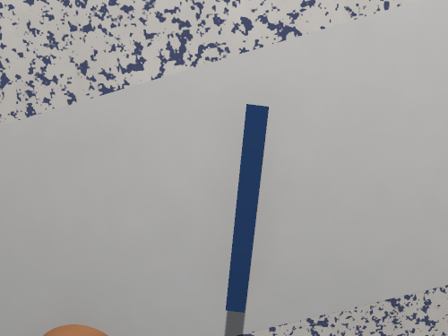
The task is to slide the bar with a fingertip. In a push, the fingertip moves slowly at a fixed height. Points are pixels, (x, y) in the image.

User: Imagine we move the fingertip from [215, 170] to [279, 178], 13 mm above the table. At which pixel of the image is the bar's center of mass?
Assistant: [246, 211]

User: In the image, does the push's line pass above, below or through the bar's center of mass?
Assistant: Above it

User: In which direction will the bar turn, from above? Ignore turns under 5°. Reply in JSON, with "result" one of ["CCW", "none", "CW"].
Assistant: {"result": "CW"}
